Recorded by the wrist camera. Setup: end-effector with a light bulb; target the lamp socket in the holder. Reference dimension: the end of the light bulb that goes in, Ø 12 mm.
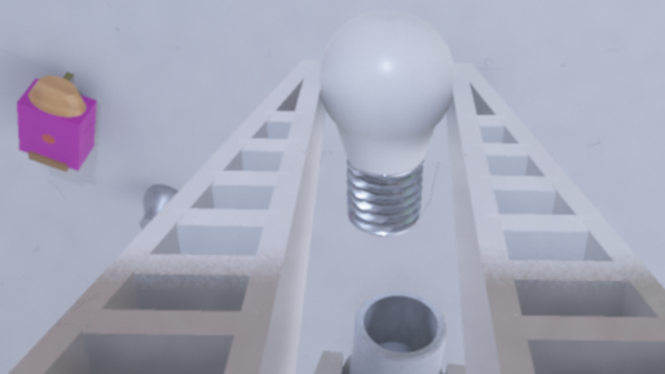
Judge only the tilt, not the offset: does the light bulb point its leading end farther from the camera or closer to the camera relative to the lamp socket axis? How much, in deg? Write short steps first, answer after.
If it were straight, the light bulb would be seen about 51° from end-on
It's seen about 51° from end-on
Its rear end leans 51 - 51 = 0°
Answer: 0°
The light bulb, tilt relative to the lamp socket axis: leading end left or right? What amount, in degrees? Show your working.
Leading end at (384, 214)
30 mm back along its center line: (387, 45)
If it were straight, that would be at (403, 47)
The difference has a component of 15.7 px left
At about 7.09 px/mm, that's 15.7 / 7.09 = 2.2 mm
Its rear end leans asin(2.2 / 30) = 4° that way, so its leading end points right
Answer: 4° right
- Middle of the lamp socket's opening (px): (401, 322)
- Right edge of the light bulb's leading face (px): (419, 216)
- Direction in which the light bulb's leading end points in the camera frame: [-0.03, 0.87, 0.49]
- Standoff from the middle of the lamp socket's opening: 23.5 mm
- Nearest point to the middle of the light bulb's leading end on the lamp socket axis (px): (415, 217)
